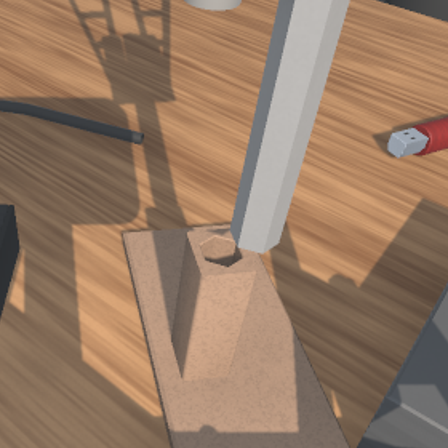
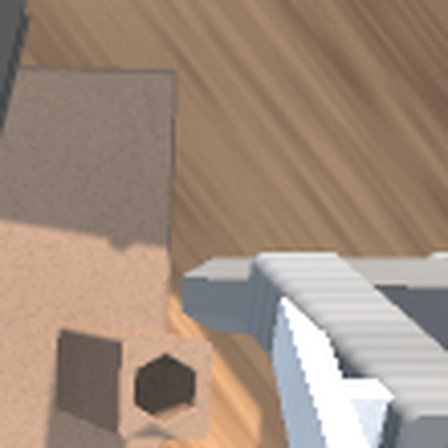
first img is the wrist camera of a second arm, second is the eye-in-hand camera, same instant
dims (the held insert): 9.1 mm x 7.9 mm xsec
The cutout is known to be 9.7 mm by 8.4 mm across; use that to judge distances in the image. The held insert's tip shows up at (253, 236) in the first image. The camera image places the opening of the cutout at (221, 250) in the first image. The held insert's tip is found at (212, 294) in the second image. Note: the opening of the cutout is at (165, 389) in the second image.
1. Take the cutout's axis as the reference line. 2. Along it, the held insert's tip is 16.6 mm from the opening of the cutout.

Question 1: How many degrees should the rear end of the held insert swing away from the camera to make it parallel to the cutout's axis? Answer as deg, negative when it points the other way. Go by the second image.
0
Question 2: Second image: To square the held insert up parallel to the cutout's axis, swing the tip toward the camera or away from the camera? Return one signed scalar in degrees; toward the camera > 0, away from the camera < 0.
0
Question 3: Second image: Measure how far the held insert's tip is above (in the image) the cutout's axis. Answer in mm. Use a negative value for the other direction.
14
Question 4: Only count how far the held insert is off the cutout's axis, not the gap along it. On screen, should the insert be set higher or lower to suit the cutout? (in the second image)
lower
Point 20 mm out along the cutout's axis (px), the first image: (236, 177)
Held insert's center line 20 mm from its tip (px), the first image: (277, 145)
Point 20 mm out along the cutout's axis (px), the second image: (214, 403)
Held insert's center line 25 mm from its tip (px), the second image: (288, 300)
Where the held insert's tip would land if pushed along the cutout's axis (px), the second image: (171, 291)
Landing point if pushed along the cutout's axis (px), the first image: (238, 297)
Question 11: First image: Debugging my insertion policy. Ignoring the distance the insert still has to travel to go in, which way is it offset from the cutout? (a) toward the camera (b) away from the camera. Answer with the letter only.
a
